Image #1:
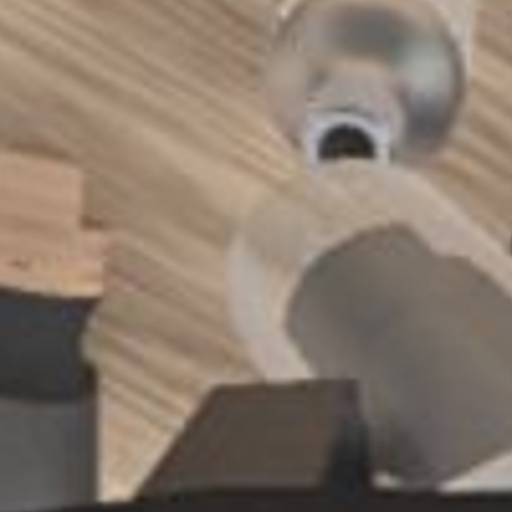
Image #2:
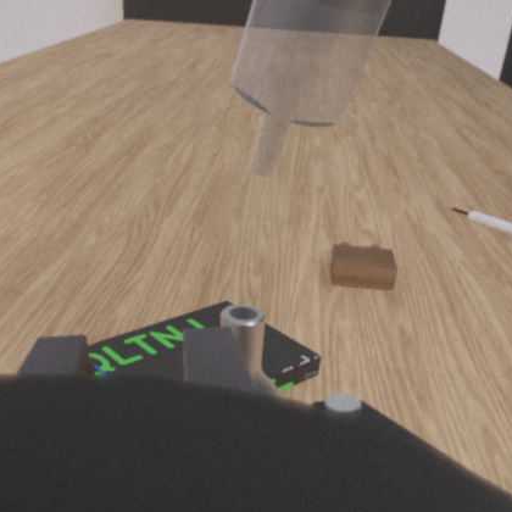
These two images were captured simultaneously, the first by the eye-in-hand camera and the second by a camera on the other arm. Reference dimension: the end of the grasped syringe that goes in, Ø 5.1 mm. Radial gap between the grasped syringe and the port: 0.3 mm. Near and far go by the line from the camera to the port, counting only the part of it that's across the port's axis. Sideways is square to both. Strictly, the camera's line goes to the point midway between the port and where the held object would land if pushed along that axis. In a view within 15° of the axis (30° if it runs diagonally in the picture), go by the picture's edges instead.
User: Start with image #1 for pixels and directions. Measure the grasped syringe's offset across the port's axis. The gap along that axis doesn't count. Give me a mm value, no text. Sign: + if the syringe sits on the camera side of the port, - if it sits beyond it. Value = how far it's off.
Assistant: 1.6
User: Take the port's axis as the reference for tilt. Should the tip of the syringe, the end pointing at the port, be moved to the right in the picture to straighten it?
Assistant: Yes
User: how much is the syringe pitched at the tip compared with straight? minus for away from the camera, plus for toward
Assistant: -11°
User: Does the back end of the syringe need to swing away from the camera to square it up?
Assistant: Yes
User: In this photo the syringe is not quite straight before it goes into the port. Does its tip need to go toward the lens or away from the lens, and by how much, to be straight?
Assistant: Toward the lens, 11°
